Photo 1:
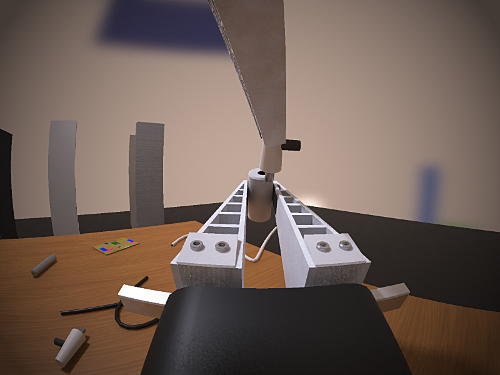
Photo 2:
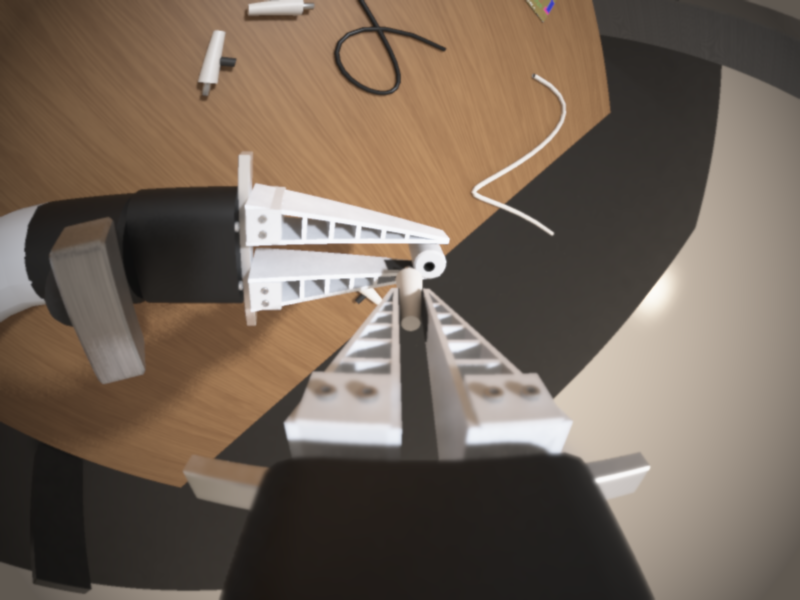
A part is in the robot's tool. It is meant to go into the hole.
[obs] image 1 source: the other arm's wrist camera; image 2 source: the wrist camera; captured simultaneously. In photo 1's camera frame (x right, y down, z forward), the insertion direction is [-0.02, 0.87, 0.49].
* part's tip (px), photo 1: [269, 179]
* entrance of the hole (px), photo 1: [262, 172]
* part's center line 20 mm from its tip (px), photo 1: [271, 151]
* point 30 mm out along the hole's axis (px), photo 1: [264, 130]
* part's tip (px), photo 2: [408, 271]
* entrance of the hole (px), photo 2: [429, 266]
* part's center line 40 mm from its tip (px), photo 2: [410, 316]
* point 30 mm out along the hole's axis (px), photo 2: [439, 297]
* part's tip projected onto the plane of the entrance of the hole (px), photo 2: [408, 270]
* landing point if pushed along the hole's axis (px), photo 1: [269, 180]

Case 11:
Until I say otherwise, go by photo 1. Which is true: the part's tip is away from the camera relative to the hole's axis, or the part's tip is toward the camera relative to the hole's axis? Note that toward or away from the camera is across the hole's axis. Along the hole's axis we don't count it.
toward

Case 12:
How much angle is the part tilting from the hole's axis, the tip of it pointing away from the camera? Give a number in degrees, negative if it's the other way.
+5

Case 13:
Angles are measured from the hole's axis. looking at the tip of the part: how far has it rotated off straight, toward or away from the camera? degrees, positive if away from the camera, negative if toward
+5°
